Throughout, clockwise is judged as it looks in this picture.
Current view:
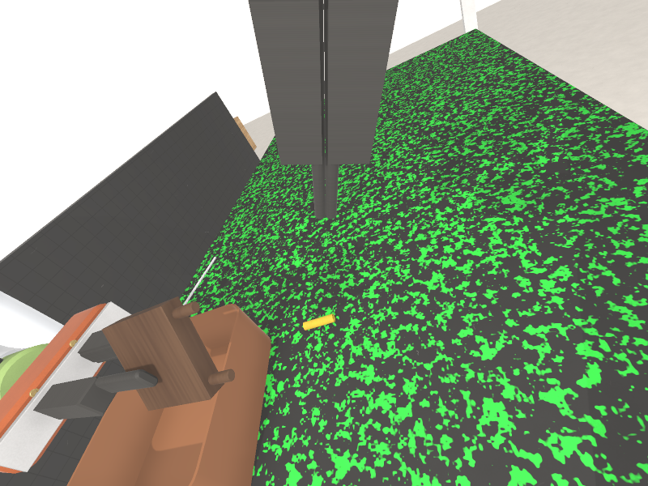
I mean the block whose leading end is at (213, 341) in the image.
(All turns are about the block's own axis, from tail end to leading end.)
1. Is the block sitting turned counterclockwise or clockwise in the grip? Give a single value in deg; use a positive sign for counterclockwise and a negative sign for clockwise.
-28

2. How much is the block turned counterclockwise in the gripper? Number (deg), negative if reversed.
-28

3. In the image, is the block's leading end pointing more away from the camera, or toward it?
toward
